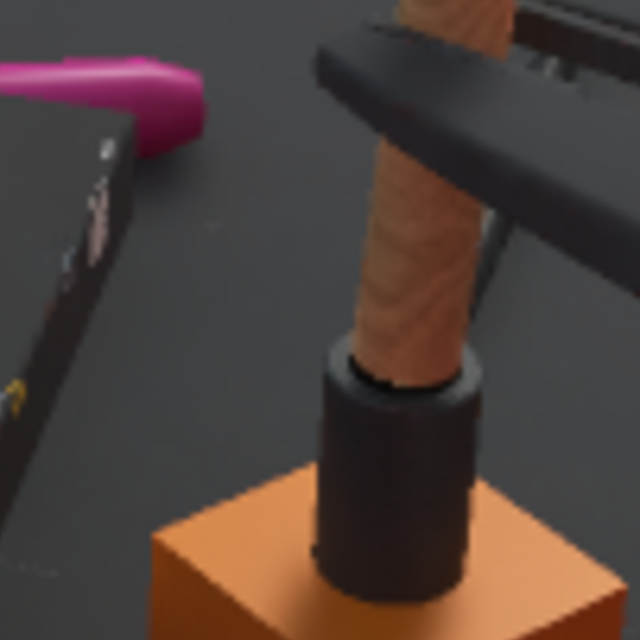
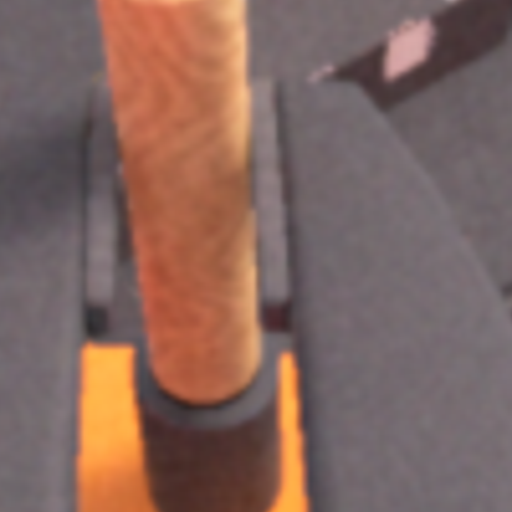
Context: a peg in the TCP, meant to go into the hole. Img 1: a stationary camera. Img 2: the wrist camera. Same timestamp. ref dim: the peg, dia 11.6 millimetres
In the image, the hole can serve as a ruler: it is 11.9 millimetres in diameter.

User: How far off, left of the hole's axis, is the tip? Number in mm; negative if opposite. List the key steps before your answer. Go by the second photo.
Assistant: Tip at [205, 360], hole at [204, 363]
Gap along the axis ≈ 0.4 mm
Pushed straight in, it lands at [205, 362]
Its miss has a component of 0.5 px right
Scale that way ≈ 9.21 px/mm
Offset = 0.5 / 9.21 = 0.1 mm
Final answer: -0.1

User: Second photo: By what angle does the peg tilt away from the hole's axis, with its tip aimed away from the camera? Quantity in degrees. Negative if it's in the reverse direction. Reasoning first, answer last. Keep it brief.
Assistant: If it were straight, the peg would be seen about 34° from end-on
It's seen about 30° from end-on
Its tail end leans 34 - 30 = 4° toward the camera, so its tip points away from the camera
Final answer: 4
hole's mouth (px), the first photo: [405, 365]
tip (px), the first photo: [405, 361]
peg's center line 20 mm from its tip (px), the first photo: [428, 201]
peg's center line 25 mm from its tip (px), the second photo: [192, 230]
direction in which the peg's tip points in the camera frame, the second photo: [0.07, 0.60, 0.79]
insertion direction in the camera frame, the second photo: [0.07, 0.65, 0.75]
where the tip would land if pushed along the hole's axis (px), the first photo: [404, 364]

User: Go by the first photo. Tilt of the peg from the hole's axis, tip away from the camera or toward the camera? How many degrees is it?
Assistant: away, 2 degrees
